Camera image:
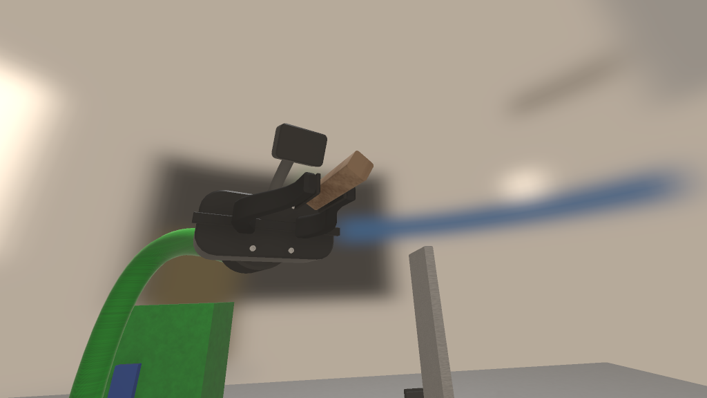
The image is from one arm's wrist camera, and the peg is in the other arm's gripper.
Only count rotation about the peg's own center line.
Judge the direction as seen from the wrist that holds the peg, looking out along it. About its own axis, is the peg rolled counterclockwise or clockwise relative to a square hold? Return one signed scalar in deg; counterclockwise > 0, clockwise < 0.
30
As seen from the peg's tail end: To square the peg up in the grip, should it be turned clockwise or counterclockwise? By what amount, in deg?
30° clockwise
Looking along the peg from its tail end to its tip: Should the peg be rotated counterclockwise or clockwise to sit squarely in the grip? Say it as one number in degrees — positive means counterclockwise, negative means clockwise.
-30
